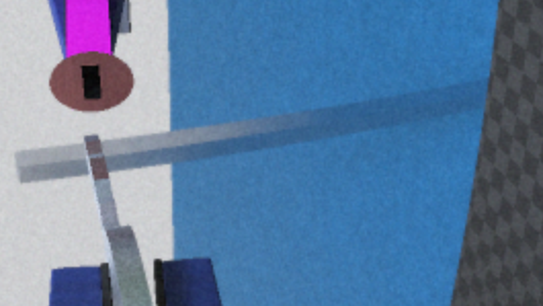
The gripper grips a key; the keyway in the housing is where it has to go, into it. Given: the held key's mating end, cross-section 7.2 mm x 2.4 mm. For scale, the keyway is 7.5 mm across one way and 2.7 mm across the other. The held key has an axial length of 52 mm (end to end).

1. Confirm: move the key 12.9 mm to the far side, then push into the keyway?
No. That move goes the wrong way. Swing the key's rear end 7 degrees left and 7 degrees to the far side, pivoting on its leading end. Shift the key 12.9 mm to the near side. Then push it straight in.
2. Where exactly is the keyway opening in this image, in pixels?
(91, 82)
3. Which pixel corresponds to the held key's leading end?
(91, 140)
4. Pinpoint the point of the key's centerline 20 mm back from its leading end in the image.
(110, 226)
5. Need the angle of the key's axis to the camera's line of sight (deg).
42
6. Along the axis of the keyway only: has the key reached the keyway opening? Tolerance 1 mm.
Yes
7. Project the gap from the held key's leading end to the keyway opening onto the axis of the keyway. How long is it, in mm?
0.4 mm
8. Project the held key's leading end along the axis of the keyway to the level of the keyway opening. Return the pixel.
(91, 138)
